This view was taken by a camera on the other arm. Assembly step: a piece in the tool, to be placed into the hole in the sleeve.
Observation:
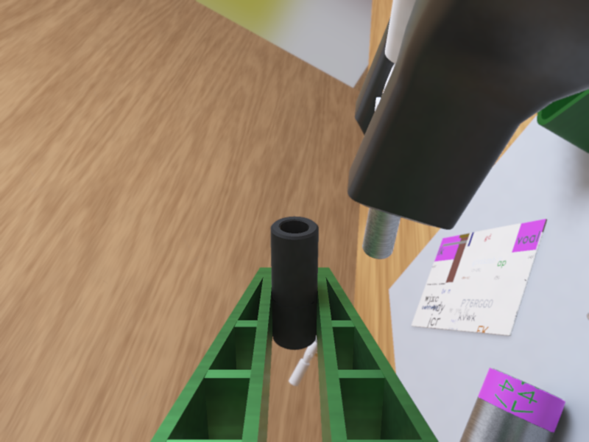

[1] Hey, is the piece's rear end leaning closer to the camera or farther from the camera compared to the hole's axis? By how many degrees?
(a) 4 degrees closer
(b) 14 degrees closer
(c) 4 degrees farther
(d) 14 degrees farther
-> b

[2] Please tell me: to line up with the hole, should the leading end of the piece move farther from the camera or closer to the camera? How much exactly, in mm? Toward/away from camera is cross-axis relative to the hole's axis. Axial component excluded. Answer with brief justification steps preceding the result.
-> Tip at [377, 248], hole at [294, 226]
Gap along the axis ≈ 0.7 mm
Pushed straight in, it lands at [377, 252]
Its miss has a component of 23.6 px closer to the camera
Scale that way ≈ 2.86 px/mm
Offset = 23.6 / 2.86 = 8.3 mm
=> farther, 8.3 mm

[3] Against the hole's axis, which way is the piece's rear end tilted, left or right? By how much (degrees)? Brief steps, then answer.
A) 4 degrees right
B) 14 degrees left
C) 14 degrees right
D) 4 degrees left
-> Tip at [377, 248]
10 mm back along its center line: [387, 199]
If it were straight, that would be at [381, 191]
The difference has a component of 5.0 px right
At about 6.78 px/mm, that's 5.0 / 6.78 = 0.7 mm
Its rear end leans asin(0.7 / 10) = 4° that way, so its tip points left
=> A
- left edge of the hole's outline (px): [280, 225]
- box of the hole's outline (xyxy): [280, 219, 309, 232]
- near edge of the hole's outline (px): [293, 232]
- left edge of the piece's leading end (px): [362, 247]
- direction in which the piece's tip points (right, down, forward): [-0.06, 0.75, 0.66]
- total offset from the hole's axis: 16.1 mm
